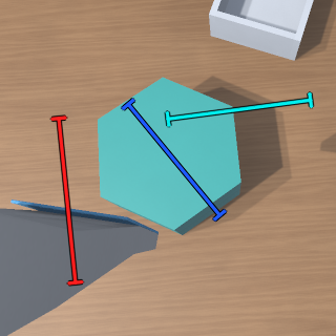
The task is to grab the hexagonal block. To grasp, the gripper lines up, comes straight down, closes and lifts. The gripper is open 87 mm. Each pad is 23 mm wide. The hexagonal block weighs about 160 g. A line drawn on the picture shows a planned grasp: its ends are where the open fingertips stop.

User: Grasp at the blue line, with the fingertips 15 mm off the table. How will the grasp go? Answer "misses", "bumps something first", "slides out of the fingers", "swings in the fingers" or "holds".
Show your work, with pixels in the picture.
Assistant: Open fingertips: (128, 104) and (219, 215)
Way in: clear.
The fingers overlap it by 23 mm from their tips.
Width at the pads: 73 mm
Once gripped, the pads press on it head-on.
Weight: about 160 g
Center of mass: (173, 159), 0 mm horizontally from the middle of where it's gripped
The pads can hold that.
Answer: holds
